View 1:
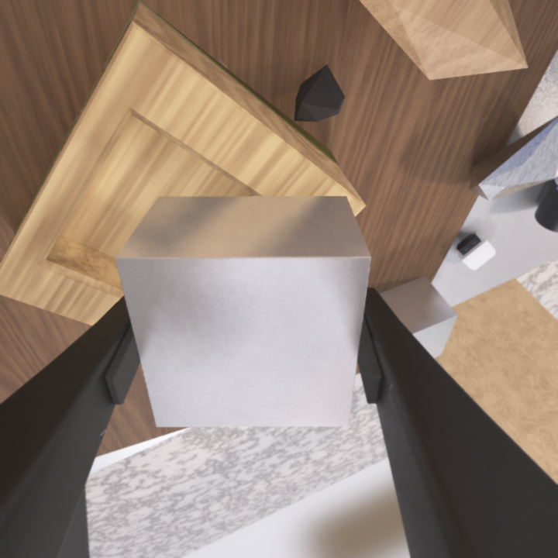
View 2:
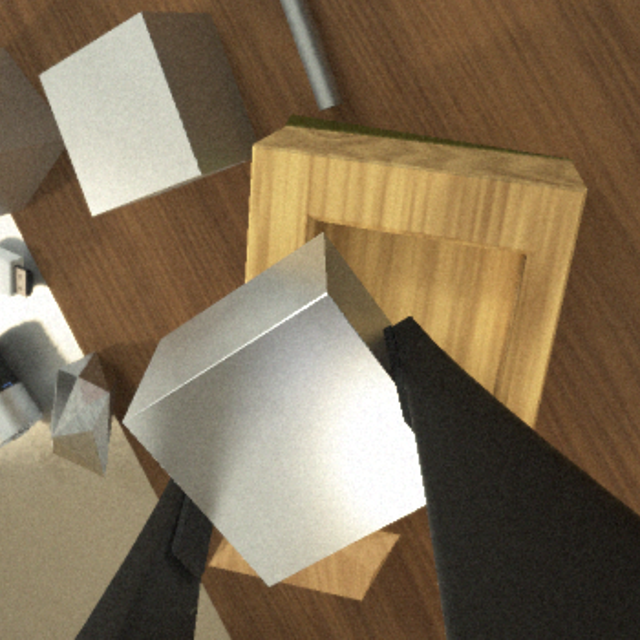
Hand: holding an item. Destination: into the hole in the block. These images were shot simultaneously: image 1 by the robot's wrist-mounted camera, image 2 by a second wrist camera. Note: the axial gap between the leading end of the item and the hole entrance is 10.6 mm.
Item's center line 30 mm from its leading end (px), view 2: [296, 434]
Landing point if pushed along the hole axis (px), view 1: [250, 255]
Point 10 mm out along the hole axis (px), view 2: [397, 351]
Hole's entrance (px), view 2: [402, 333]
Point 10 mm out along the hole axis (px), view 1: [170, 260]
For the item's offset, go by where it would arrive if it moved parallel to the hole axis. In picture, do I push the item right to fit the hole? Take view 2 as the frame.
Yes
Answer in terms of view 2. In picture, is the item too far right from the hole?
No
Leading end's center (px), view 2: [299, 361]
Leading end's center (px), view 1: [255, 276]
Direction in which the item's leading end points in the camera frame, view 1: [0.00, -0.52, 0.85]
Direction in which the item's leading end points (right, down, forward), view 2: [0.06, -0.28, 0.96]
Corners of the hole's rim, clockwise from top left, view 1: [132, 118], [288, 220], [195, 323], [44, 263]
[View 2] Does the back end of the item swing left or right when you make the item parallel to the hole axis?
Left
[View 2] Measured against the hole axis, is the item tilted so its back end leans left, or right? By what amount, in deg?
Right, 14°
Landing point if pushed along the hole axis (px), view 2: [309, 342]
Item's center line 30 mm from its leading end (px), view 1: [249, 338]
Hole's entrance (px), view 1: [170, 241]
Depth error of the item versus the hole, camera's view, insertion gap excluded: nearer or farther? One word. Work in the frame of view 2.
farther
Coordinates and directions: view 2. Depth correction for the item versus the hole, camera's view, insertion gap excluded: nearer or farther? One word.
nearer
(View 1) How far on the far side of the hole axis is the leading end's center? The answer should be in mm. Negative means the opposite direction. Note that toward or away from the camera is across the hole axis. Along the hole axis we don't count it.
9.5
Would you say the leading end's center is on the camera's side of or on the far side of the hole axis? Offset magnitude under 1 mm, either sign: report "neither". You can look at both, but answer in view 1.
Far side
